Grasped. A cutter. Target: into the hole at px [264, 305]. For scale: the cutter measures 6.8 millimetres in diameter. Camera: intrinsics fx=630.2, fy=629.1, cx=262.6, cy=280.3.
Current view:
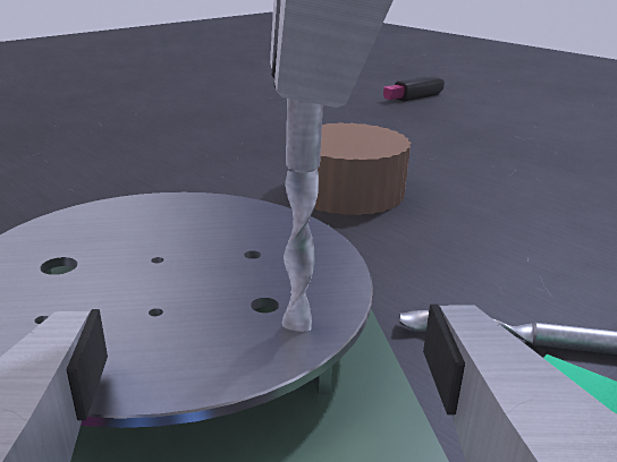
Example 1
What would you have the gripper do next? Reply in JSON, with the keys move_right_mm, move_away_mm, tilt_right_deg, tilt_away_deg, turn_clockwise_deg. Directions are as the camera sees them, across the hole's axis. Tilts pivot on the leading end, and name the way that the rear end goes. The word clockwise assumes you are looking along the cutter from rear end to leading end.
{"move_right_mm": -7.7, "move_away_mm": 9.5, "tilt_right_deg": 0, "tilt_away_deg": 0, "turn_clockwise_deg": 0}
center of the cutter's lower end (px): x=296, y=327
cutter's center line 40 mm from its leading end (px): x=302, y=162
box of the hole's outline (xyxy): [250, 297, 279, 313]
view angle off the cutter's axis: 55°
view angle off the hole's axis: 57°
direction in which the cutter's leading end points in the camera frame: [0.00, 0.86, 0.51]
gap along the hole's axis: 0 mm
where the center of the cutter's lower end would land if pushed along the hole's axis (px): x=296, y=327
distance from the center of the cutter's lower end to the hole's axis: 12 mm
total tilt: 0°
